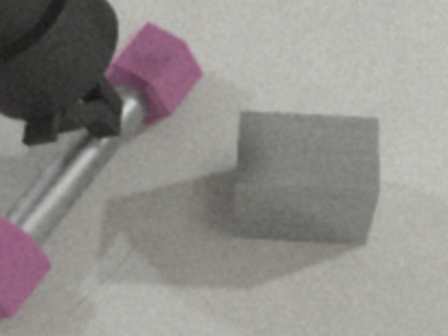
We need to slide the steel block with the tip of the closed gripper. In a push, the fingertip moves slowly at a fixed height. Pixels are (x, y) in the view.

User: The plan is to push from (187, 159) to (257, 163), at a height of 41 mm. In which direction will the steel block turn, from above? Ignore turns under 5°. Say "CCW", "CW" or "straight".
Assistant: straight
